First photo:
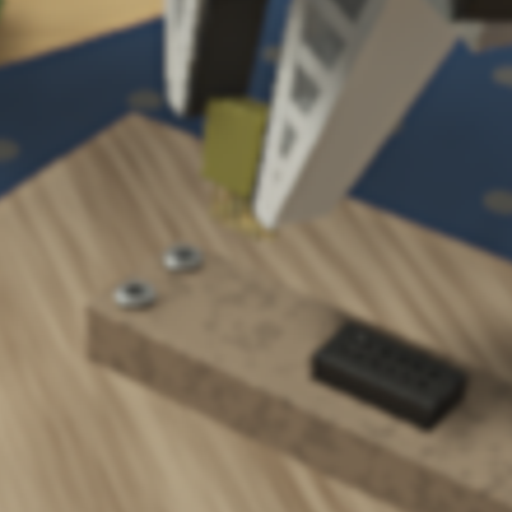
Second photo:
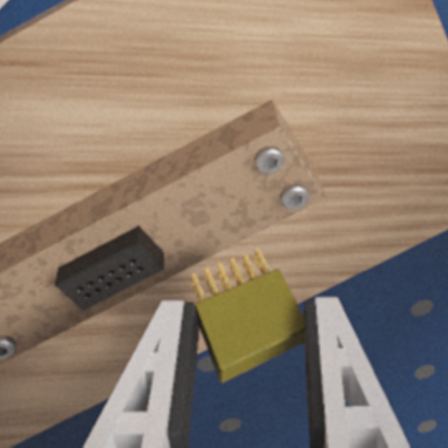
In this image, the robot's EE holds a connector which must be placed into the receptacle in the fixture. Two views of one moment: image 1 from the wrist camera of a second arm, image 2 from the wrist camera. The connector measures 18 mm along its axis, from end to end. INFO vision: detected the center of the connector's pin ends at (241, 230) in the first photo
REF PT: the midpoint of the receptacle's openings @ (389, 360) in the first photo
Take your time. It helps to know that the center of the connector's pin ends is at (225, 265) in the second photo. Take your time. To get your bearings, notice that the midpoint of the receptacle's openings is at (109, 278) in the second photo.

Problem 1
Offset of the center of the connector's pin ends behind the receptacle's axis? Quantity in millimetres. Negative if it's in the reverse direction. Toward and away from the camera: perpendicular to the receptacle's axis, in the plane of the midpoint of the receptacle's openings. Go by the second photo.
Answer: -13.2

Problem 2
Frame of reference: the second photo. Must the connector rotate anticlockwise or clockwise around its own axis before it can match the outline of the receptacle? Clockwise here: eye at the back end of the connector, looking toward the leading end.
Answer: anticlockwise

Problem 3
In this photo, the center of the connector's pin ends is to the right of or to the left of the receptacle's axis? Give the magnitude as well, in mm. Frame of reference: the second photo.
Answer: 22.4 mm right

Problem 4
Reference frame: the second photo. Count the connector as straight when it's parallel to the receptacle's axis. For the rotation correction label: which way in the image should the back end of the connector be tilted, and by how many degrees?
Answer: Left, 17°

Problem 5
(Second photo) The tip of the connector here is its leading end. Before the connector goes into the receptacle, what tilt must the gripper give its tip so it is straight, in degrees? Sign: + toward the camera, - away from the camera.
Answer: -13°

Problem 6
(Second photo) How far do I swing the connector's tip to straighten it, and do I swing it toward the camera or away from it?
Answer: 13°, away from the camera

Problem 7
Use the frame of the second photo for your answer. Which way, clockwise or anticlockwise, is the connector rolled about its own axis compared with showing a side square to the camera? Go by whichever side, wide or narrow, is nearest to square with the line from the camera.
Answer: clockwise
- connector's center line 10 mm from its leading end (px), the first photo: (249, 161)
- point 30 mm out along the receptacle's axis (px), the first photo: (408, 179)
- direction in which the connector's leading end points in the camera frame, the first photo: [-0.10, 0.95, 0.29]
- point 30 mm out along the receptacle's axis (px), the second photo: (96, 425)
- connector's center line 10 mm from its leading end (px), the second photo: (247, 313)
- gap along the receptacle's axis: 11.0 mm
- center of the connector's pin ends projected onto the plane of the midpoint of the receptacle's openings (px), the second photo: (220, 223)
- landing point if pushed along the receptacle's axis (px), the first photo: (239, 292)

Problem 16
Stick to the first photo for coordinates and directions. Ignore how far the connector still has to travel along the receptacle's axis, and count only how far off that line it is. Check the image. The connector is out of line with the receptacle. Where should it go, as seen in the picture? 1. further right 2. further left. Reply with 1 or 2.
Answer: 1

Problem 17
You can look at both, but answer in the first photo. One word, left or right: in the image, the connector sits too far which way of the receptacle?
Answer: left
